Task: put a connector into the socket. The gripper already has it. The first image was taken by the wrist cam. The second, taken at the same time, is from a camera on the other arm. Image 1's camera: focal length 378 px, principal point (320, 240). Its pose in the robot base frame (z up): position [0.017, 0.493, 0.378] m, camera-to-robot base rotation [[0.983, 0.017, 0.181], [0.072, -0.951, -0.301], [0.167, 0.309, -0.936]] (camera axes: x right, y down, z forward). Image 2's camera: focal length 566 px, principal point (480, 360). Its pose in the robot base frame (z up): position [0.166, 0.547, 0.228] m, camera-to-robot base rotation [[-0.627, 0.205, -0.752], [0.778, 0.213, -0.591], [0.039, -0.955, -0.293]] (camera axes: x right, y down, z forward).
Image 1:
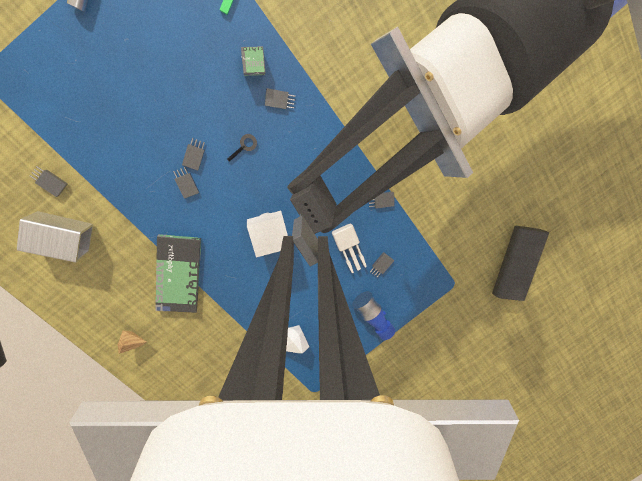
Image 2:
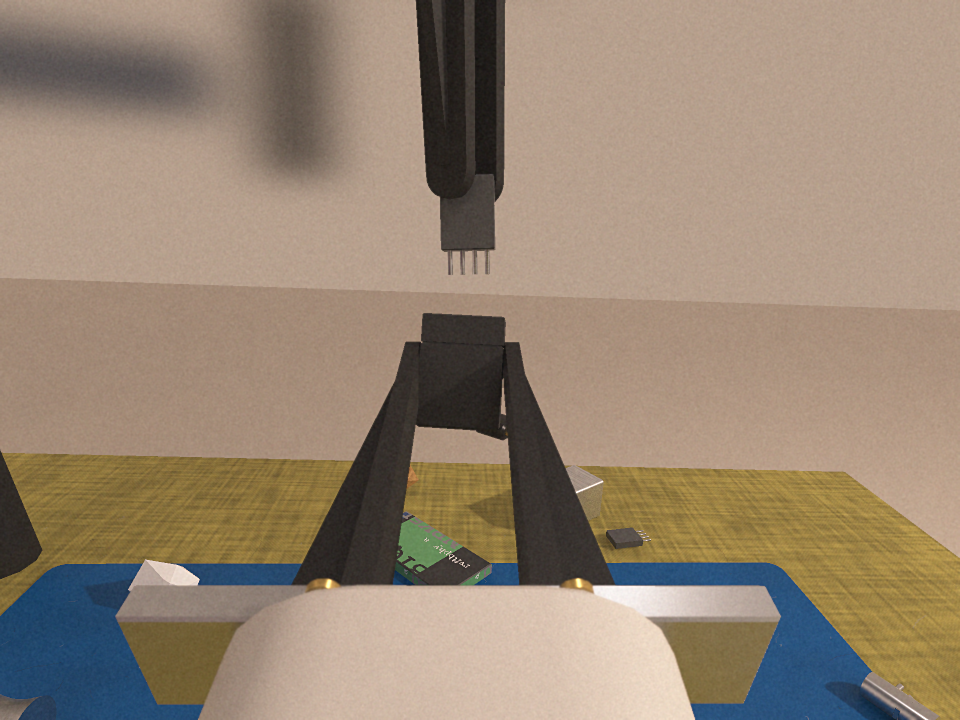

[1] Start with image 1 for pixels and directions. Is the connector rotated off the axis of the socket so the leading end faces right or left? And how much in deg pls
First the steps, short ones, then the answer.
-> Leading end at (306, 223)
20 mm back along its center line: (305, 243)
If it were straight, that would be at (299, 243)
The difference has a component of 6.0 px right
At about 2.3 px/mm, that's 6.0 / 2.3 = 2.6 mm
Its back end leans asin(2.6 / 20) = 7° that way, so its leading end points left
=> Left, 7°
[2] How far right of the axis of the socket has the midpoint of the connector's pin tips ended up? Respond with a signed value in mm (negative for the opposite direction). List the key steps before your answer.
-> Leading end at (306, 223), socket at (310, 213)
Gap along the axis ≈ 12.2 mm
Pushed straight in, it lands at (310, 213)
Its miss has a component of 0.4 px left
Scale that way ≈ 1.97 px/mm
Offset = 0.4 / 1.97 = 0.2 mm
=> -0.2
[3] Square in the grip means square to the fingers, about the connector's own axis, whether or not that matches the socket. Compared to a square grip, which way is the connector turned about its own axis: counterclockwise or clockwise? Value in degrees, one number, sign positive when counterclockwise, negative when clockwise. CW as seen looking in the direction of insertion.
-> 30
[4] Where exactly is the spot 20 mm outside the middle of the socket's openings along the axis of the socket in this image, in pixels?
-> (304, 231)
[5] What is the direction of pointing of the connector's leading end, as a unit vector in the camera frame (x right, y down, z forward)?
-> [-0.01, -0.47, 0.88]
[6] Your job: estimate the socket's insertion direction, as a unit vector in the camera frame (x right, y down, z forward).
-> [0.12, -0.47, 0.87]
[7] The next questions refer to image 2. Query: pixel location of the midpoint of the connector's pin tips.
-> (468, 274)
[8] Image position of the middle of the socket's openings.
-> (465, 317)
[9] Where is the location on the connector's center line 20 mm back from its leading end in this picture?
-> (467, 202)
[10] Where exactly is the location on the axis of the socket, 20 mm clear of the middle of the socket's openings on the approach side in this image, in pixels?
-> (469, 247)
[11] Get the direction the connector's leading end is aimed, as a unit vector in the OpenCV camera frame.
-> [0.02, 1.00, 0.07]
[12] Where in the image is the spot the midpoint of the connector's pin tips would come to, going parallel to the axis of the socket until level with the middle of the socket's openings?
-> (466, 317)
